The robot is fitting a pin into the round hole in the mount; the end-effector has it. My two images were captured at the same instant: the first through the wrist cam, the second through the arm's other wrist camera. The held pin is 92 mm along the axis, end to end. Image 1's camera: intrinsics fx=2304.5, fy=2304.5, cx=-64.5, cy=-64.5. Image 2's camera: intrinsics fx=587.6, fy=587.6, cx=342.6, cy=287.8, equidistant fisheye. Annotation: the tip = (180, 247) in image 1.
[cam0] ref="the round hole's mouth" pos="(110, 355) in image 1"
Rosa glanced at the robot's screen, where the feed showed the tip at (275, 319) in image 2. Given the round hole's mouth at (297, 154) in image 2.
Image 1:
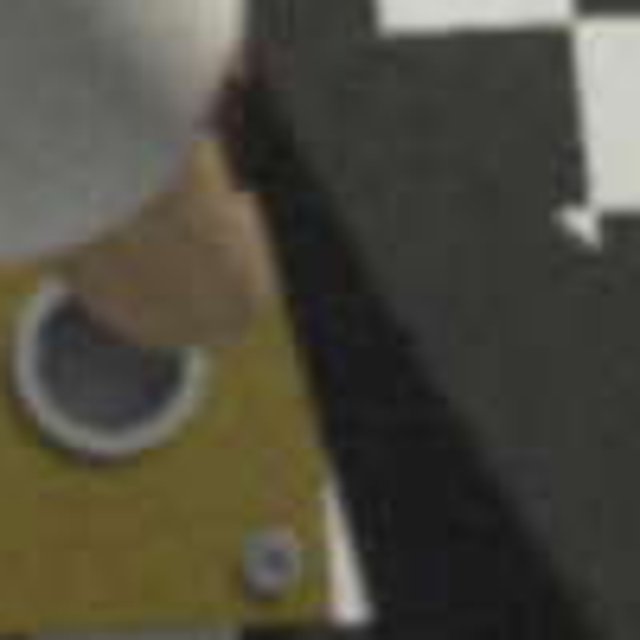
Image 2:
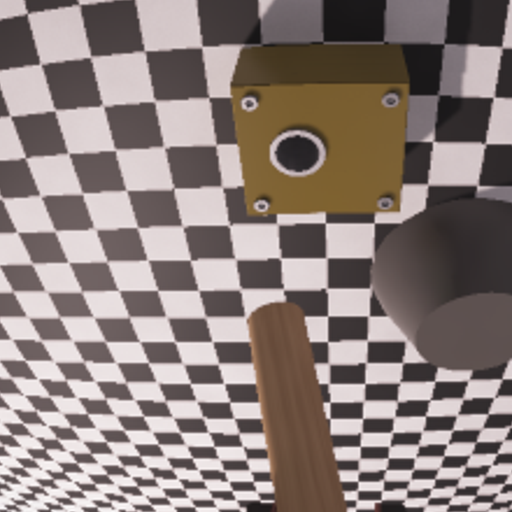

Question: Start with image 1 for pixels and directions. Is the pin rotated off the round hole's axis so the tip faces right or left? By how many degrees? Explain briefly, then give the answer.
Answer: Tip at (180, 247)
50 mm back along its center line: (24, 53)
If it were straight, that would be at (247, 110)
The difference has a component of 220.5 px left
At about 22.91 px/mm, that's 220.5 / 22.91 = 9.6 mm
Its rear end leans asin(9.6 / 50) = 11° that way, so its tip points right
Answer: 11 degrees right

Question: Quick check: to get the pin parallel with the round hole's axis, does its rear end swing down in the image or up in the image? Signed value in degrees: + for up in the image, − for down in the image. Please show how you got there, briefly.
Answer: Tip at (180, 247)
50 mm back along its center line: (24, 53)
If it were straight, that would be at (247, 110)
The difference has a component of 63.6 px up in the image
At about 22.49 px/mm, that's 63.6 / 22.49 = 2.8 mm
Its rear end leans asin(2.8 / 50) = 3° that way, so its tip points down in the image
Answer: -3

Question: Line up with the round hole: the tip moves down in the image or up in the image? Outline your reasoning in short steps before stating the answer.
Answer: Tip at (180, 247), round hole at (110, 355)
Gap along the axis ≈ 64.4 mm
Pushed straight in, it lands at (140, 330)
Its miss has a component of 24.6 px up in the image
Scale that way ≈ 11.1 px/mm
Offset = 24.6 / 11.1 = 2.2 mm
Answer: Down
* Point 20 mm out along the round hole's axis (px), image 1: (116, 337)
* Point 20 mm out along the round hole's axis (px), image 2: (294, 193)
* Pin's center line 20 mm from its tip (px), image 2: (289, 392)
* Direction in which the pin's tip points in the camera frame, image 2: [-0.21, -0.77, 0.61]
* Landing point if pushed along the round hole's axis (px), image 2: (288, 159)
